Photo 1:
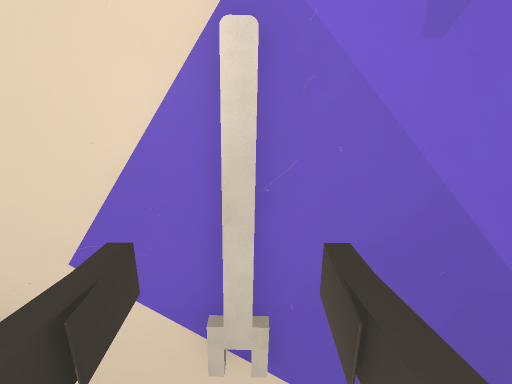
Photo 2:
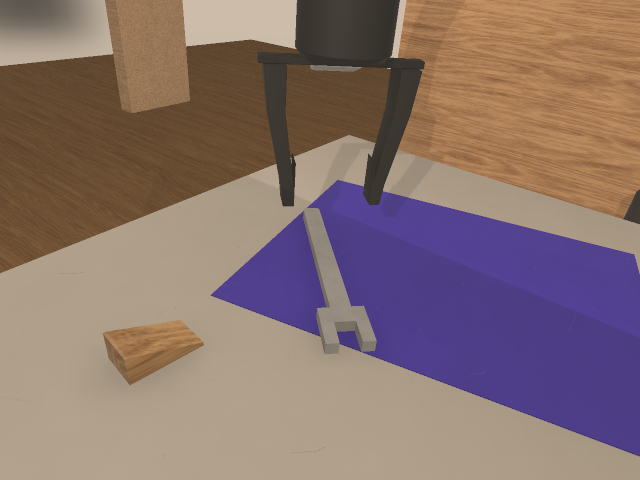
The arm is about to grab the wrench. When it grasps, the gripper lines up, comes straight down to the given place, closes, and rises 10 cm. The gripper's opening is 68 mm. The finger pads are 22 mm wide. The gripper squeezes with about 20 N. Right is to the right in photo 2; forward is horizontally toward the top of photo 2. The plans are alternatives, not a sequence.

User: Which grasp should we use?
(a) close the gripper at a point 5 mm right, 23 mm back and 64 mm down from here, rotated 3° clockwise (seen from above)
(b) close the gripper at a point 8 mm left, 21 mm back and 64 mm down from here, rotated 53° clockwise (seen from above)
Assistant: (a)

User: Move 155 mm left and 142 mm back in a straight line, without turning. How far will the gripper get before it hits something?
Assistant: All the way

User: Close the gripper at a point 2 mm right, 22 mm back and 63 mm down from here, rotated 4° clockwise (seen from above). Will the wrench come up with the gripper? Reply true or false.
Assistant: true
